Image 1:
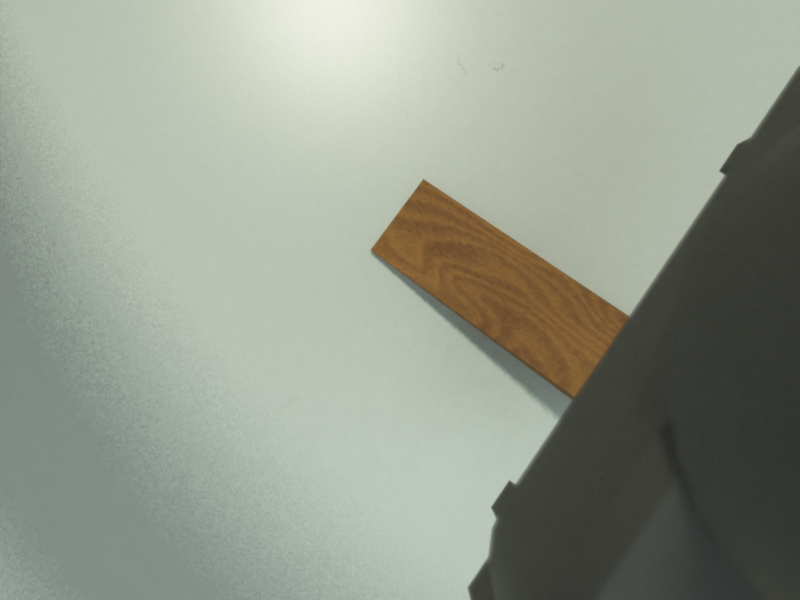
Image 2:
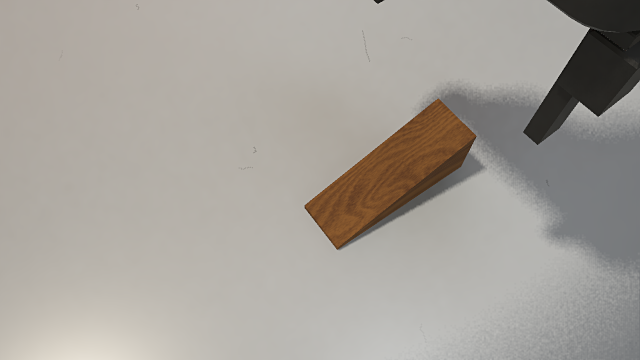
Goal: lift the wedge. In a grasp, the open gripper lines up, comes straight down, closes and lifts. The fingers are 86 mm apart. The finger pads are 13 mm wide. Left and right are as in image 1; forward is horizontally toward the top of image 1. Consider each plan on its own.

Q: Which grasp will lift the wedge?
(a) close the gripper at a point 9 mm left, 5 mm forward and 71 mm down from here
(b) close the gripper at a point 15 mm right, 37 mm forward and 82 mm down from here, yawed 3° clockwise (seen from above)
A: (a)
